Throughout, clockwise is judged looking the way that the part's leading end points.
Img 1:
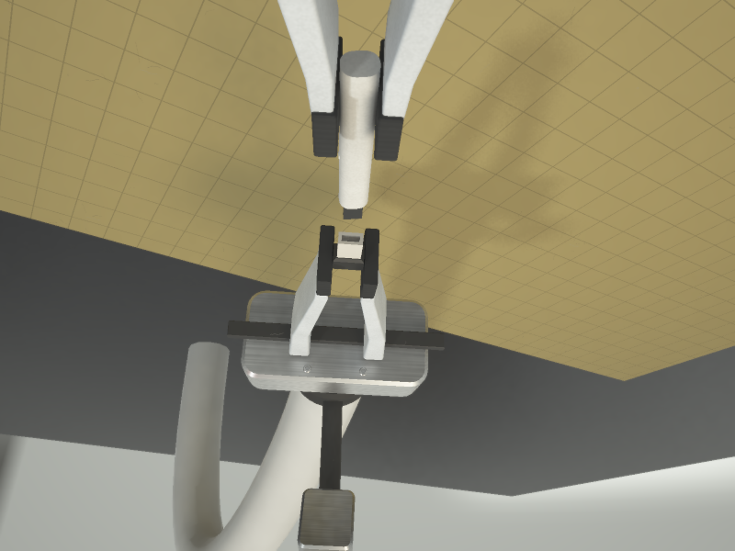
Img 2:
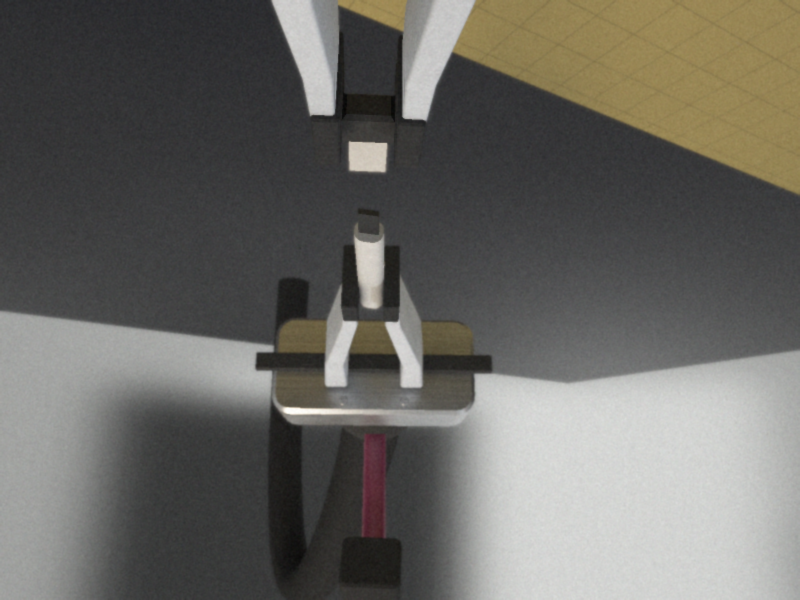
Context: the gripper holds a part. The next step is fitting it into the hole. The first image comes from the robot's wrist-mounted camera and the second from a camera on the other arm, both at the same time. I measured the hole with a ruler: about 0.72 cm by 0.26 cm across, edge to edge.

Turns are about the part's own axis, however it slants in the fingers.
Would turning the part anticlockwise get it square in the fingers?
no

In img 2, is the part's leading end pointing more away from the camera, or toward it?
toward

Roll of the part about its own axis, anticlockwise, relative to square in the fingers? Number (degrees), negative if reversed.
7
